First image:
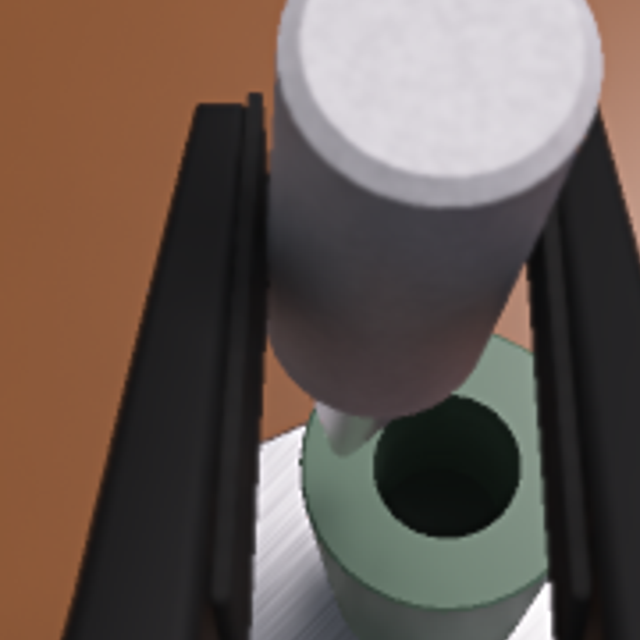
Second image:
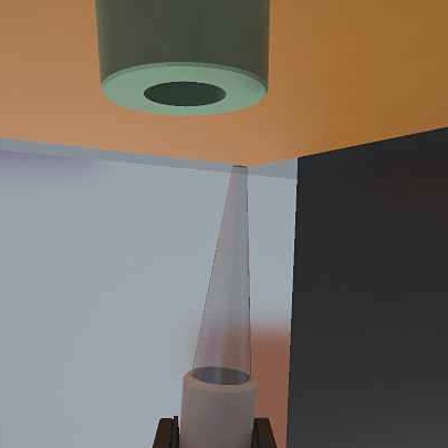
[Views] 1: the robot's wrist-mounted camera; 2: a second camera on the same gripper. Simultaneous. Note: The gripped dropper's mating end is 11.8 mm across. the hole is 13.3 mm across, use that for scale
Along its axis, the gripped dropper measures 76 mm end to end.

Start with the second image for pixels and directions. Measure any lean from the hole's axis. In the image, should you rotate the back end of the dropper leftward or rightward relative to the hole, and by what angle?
Rightward, 5°
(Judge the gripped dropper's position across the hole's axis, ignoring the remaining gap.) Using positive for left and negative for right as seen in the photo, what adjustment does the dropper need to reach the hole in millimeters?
+8.9 mm
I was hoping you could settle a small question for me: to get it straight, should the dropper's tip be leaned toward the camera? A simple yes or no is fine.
No
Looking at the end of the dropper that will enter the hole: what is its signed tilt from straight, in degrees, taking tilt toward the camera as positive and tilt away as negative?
2°
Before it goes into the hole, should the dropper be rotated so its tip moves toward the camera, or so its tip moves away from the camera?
It should be rotated so its tip moves away from the camera.
